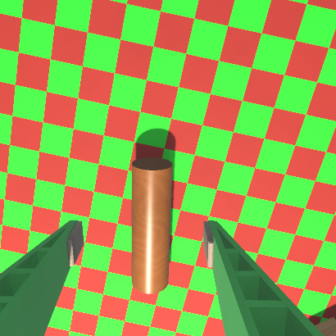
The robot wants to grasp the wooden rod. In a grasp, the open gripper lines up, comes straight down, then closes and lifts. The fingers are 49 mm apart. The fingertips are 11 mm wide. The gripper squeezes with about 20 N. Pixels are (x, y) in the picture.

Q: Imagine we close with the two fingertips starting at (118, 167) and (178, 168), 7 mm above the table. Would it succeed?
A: Yes.
